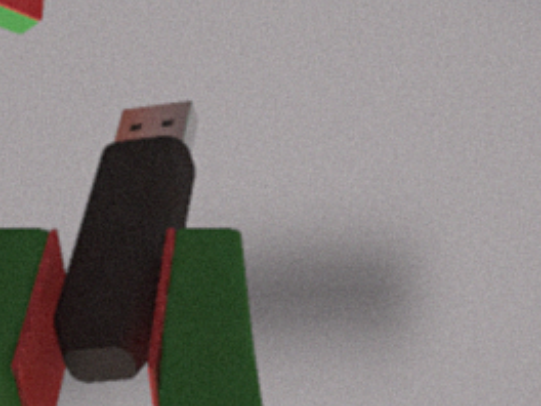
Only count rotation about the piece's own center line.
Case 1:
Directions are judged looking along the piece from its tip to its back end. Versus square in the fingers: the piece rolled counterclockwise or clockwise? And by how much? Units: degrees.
Clockwise, 11 degrees
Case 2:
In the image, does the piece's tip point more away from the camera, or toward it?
Away
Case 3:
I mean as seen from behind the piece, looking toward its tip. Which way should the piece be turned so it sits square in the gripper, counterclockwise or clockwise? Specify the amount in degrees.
Clockwise, 11 degrees
